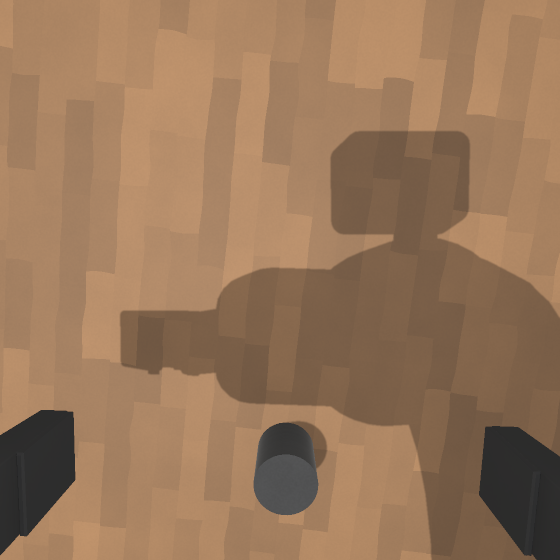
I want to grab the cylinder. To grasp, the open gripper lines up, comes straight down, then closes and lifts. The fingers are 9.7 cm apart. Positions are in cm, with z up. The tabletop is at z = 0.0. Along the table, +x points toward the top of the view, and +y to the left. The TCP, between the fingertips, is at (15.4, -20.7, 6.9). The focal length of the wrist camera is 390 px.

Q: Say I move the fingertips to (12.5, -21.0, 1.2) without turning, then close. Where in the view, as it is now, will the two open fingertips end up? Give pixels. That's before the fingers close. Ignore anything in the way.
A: (162, 439) and (410, 448)

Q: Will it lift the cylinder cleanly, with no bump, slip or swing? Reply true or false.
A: true

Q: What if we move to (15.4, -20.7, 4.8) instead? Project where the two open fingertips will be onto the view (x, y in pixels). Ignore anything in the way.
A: (109, 408) and (442, 420)
